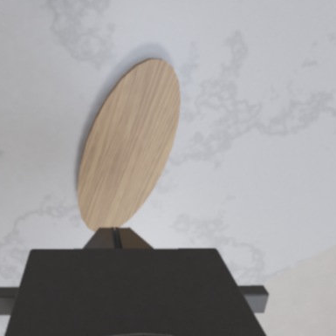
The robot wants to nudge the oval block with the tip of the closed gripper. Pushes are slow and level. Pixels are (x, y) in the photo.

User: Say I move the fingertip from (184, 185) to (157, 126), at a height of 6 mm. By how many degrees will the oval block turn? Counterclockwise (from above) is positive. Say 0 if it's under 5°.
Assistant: 20
